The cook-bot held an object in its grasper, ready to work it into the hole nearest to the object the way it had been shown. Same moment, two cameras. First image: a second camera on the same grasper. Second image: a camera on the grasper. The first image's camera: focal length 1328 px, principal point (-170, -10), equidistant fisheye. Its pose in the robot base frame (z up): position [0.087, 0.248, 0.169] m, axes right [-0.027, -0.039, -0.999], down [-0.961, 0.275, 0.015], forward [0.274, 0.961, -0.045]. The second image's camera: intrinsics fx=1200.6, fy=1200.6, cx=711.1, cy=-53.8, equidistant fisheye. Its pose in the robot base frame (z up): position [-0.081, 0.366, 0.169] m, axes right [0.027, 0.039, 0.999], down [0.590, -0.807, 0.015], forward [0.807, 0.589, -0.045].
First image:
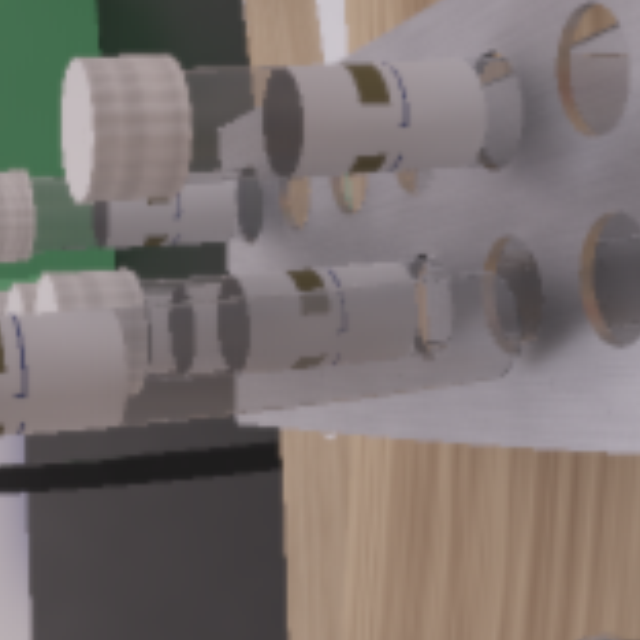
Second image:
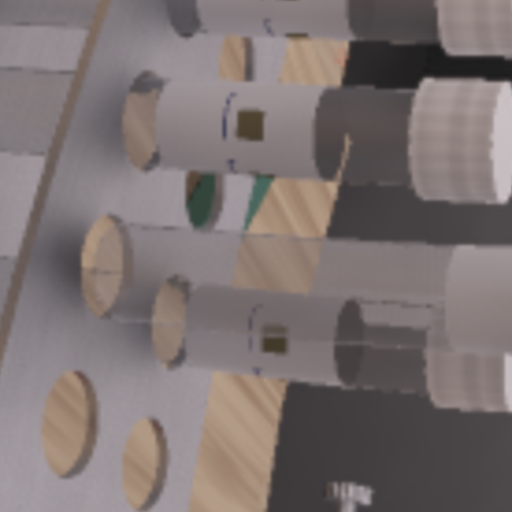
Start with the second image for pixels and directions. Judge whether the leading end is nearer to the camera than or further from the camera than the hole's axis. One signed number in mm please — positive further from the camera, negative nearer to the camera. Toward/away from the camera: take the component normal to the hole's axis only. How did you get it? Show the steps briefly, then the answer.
The second image: leading end at (115, 270), hole at (108, 266)
The first image: leading end at (495, 324), hole at (511, 295)
Let g be the gap along the axis, d the offset away from the second image's camera, and s the offset downward in the second image
s ≈ 0.4 mm
In the second image it looks 1.3 mm out along the axis: 0.86 g + 0.51 d = 1.3
In the first image it looks 3.9 mm across the axis (down is positive): -0.94 d - 0.33 s = 3.9
Solving: g = 4.1 mm, d = -4.3 mm
Final answer: -4.3
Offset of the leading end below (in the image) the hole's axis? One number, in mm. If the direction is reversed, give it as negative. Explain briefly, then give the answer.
Leading end at (115, 270), hole at (108, 266)
Gap along the axis ≈ 4.1 mm
Pushed straight in, it lands at (95, 267)
Its miss has a component of 2.5 px toward the bottom of the picture
Scale that way ≈ 6.05 px/mm
Offset = 2.5 / 6.05 = 0.4 mm
Final answer: 0.4
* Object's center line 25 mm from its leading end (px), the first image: (342, 344)
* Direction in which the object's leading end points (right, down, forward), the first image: [1.00, -0.03, 0.04]
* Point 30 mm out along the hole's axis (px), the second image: (269, 285)
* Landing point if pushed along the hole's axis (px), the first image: (519, 321)
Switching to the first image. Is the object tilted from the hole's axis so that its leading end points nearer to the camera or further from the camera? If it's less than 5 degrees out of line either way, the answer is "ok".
ok
